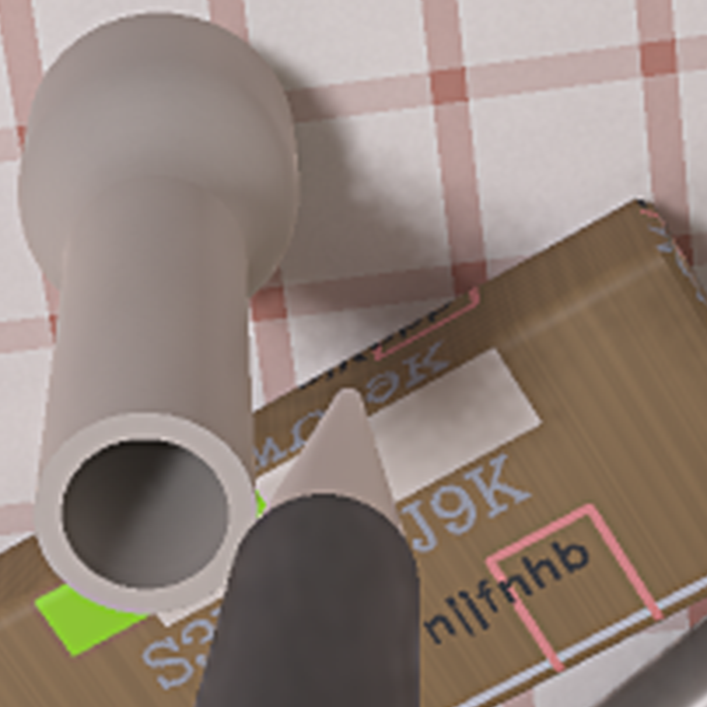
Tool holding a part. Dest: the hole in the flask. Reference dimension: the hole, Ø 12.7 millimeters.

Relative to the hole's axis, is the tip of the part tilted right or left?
right
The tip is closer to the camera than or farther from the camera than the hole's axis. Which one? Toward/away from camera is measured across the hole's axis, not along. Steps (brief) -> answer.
Tip at (348, 401), hole at (145, 514)
Gap along the axis ≈ 0.4 mm
Pushed straight in, it lands at (348, 399)
Its miss has a component of 108.3 px closer to the camera
Scale that way ≈ 12.16 px/mm
Offset = 108.3 / 12.16 = 8.9 mm
Final answer: closer
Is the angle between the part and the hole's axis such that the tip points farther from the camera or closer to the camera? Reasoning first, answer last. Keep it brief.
If it were straight, the part would be seen about 24° from end-on
It's seen about 11° from end-on
Its rear end leans 24 - 11 = 13° closer to the camera, so its tip points farther from the camera
Final answer: farther
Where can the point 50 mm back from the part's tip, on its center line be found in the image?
(326, 573)
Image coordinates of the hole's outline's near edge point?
(141, 438)
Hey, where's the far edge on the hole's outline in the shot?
(149, 589)
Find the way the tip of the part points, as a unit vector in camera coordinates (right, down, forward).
[0.11, -0.13, 0.99]
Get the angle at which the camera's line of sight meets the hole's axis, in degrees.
27 deg
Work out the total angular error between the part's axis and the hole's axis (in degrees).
14 deg
